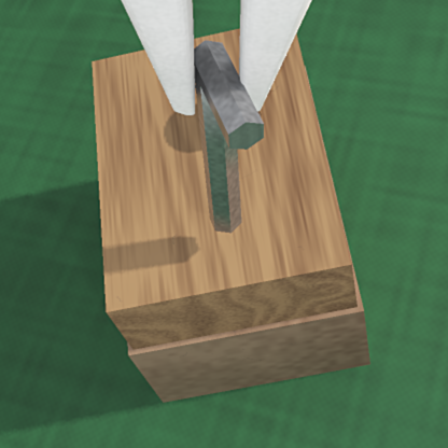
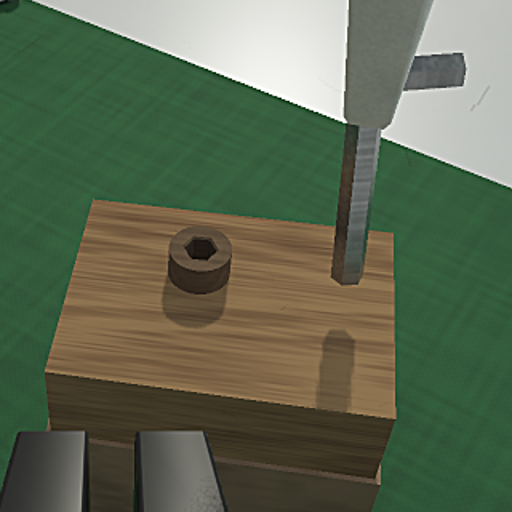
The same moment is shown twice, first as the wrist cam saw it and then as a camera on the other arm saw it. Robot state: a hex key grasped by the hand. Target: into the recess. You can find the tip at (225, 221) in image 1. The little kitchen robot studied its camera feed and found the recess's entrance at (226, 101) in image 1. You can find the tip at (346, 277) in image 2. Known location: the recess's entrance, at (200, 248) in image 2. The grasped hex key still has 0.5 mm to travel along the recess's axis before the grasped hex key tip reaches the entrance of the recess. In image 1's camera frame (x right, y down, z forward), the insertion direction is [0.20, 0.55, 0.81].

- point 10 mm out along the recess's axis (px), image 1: (217, 70)
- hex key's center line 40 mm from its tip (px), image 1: (212, 65)
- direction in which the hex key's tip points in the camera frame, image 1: [0.07, 0.64, 0.77]
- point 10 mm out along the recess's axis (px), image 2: (203, 208)
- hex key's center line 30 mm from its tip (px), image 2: (363, 130)
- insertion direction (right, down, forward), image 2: [0.01, 0.66, 0.75]
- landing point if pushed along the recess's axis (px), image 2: (346, 279)
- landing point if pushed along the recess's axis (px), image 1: (226, 222)
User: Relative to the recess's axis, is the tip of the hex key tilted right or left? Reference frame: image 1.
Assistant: left
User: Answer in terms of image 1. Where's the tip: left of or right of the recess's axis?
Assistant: left
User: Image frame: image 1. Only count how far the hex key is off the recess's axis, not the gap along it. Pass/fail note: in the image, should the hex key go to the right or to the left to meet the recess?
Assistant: To the right
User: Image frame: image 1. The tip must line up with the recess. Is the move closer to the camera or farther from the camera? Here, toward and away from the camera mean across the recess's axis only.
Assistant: farther
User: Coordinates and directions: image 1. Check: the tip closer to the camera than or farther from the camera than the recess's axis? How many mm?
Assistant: closer, 26.0 mm
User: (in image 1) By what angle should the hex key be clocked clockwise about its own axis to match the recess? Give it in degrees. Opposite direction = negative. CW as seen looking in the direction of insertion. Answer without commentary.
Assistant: +13
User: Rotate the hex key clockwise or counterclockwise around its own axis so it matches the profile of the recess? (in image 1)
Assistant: clockwise
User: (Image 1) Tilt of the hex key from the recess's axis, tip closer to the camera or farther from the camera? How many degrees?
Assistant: closer, 3 degrees
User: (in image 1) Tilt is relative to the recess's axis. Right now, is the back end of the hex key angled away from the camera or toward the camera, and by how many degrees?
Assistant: Away from the camera, 3 degrees
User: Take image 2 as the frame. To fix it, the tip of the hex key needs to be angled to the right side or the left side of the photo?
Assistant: It needs to be angled to the left side.
